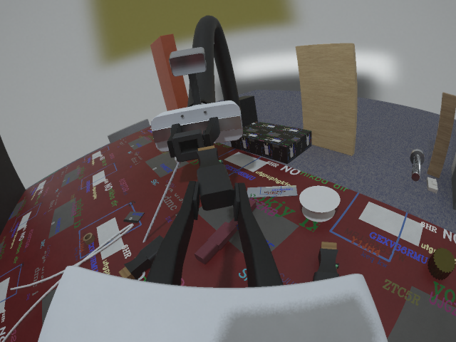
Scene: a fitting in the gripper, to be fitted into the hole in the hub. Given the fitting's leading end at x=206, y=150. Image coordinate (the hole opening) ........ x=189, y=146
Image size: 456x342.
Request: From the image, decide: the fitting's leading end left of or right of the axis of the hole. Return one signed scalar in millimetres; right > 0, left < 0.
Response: 17.7
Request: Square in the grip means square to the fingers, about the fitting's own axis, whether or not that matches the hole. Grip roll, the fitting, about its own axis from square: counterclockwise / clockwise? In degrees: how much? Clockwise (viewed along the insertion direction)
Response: Counterclockwise, 8.7 degrees
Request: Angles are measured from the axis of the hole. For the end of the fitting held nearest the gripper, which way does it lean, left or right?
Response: right
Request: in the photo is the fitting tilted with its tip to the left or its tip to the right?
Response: left
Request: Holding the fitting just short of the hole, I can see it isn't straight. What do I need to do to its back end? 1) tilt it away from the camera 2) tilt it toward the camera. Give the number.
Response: 2
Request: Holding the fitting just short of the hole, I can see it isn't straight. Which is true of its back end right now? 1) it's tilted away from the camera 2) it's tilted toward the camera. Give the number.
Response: 1
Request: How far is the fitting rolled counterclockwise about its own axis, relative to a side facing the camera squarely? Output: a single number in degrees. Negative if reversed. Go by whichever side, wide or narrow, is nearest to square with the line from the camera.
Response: -2.7
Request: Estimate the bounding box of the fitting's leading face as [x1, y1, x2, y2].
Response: [198, 145, 214, 155]
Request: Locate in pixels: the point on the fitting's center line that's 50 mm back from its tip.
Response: x=213, y=182
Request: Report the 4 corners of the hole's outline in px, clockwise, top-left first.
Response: x=179, y=142, x=196, y=139, x=198, y=150, x=181, y=153
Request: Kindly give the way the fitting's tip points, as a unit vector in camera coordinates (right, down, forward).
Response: [-0.20, -0.57, 0.80]
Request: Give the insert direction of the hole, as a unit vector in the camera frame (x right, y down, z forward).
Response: [-0.14, -0.41, 0.90]
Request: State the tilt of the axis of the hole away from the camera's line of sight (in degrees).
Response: 17.4 degrees
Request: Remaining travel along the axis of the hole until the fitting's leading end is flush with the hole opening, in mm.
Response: Unclear at this size: roughly 0 to 20 mm. A closer look would help.
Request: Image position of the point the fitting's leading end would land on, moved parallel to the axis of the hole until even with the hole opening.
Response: x=206, y=147
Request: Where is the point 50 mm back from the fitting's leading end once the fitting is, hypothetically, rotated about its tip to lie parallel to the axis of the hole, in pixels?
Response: x=209, y=171
